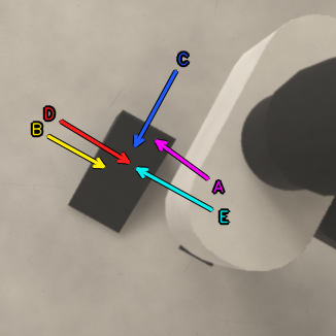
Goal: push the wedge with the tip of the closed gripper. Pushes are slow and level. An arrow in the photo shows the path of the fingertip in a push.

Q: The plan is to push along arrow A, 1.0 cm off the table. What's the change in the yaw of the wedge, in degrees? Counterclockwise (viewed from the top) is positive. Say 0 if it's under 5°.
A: 17

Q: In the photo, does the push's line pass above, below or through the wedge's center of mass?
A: Above it

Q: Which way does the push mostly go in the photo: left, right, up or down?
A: left
